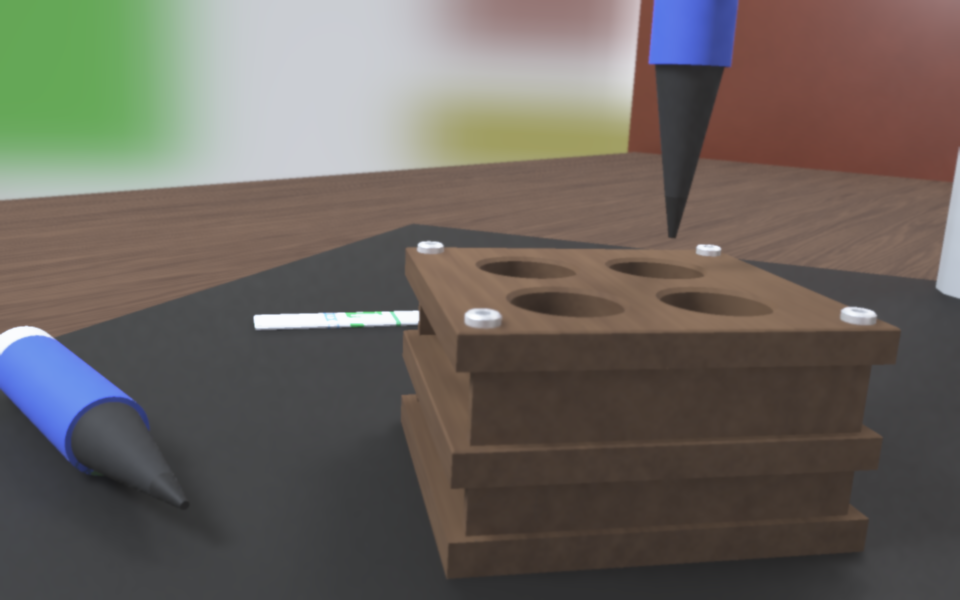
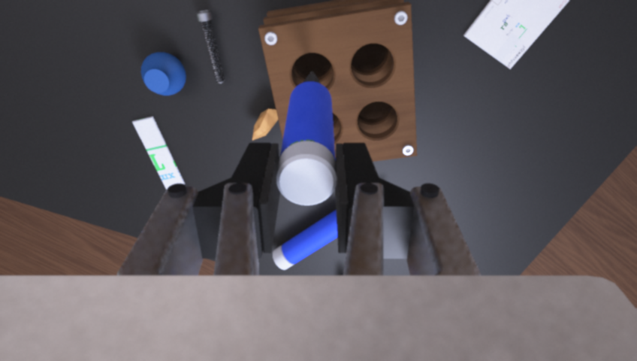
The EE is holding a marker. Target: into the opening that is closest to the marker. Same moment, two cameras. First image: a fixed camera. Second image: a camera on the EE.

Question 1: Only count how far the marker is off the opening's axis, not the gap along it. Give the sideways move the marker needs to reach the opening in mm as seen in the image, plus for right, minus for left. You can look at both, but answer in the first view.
-3 mm
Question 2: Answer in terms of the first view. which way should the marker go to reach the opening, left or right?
left
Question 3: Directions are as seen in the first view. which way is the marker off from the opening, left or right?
right
